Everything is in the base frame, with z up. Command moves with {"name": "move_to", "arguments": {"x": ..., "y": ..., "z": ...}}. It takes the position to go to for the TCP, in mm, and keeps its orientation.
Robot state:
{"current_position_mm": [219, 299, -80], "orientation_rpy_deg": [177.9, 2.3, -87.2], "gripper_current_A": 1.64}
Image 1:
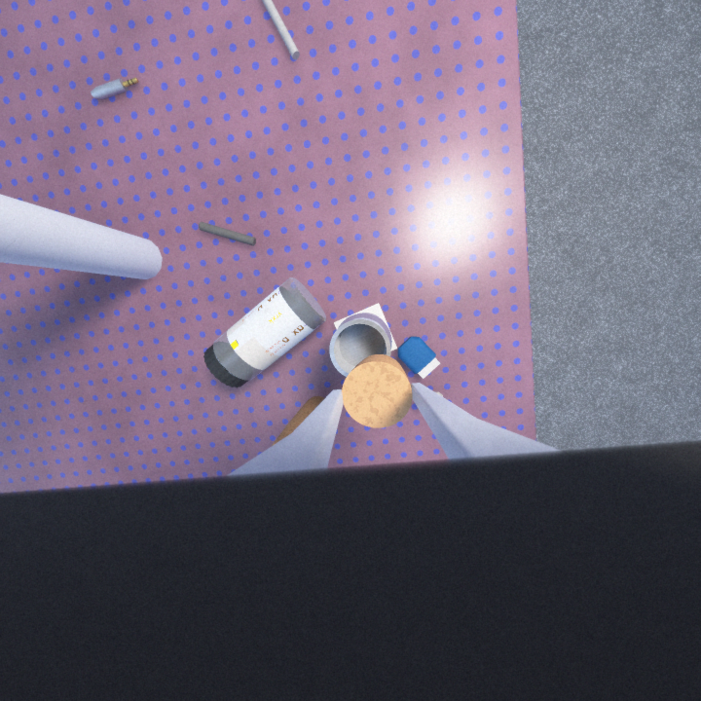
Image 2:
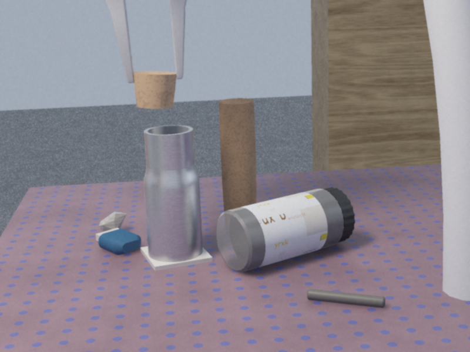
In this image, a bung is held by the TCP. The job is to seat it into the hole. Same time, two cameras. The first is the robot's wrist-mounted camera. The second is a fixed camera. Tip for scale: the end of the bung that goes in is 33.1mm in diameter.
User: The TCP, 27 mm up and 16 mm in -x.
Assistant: {"name": "move_to", "arguments": {"x": 203, "y": 299, "z": -53}}
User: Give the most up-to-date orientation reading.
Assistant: [177.9, 2.3, -87.2]
